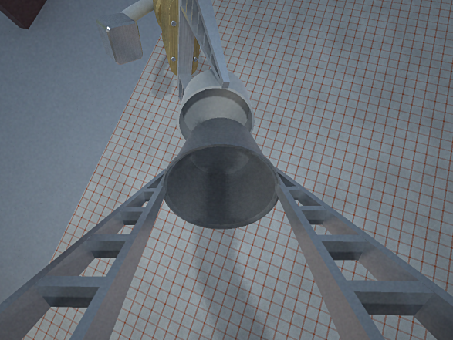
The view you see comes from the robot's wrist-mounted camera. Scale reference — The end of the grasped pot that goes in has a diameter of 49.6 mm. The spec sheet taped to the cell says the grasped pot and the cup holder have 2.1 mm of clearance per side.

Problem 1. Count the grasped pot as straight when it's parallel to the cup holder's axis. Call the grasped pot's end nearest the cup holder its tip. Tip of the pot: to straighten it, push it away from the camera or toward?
Toward
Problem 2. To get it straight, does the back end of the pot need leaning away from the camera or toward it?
Away from the camera
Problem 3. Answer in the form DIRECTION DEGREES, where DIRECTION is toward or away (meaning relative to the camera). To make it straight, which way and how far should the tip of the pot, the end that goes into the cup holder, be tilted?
toward 6
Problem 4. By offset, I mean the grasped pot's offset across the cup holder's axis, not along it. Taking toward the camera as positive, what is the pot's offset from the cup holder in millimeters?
-13 mm
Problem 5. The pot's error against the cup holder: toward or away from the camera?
Away
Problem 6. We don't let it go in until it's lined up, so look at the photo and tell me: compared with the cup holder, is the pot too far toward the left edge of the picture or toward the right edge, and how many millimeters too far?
Toward the right edge, 3 mm
